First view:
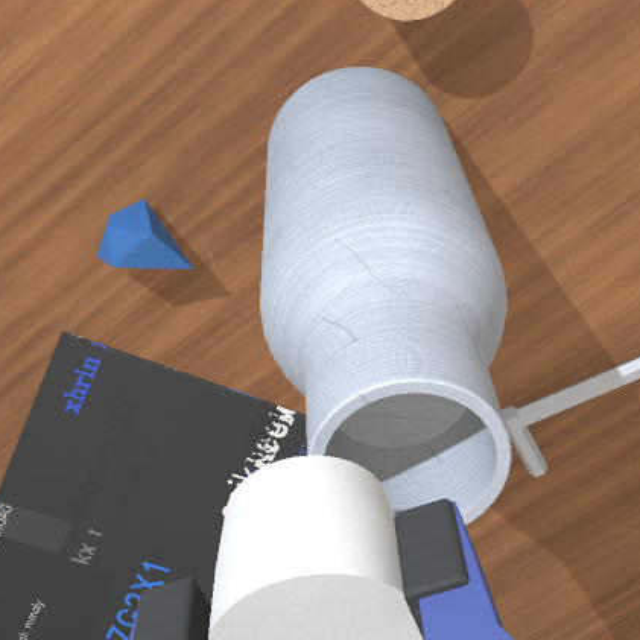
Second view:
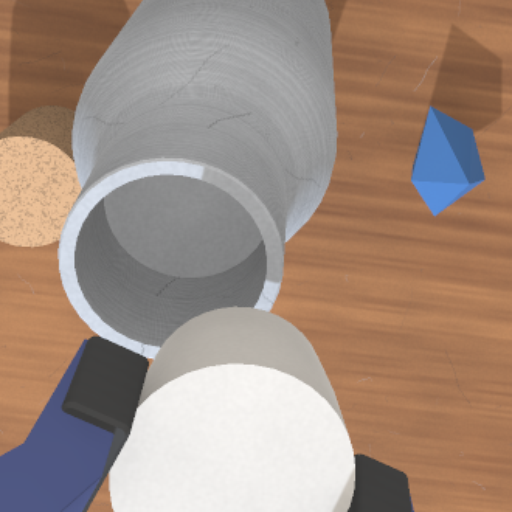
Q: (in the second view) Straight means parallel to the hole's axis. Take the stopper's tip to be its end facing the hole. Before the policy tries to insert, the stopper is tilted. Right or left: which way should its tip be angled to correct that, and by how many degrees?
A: Right, 2 degrees

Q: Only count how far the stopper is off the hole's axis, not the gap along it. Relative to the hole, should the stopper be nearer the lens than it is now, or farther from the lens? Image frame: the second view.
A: Nearer

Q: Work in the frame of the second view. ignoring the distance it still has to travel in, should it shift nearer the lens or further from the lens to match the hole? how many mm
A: nearer the lens, 11.9 mm

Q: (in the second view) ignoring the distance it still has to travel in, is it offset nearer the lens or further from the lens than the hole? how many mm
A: further from the lens, 11.9 mm

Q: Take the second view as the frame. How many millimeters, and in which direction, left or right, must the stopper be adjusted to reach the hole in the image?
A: 13.7 mm, left

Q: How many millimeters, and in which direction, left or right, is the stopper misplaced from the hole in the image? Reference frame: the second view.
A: 13.7 mm, right

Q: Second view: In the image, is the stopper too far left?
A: No

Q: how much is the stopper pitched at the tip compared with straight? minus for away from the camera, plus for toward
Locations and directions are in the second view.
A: -7°
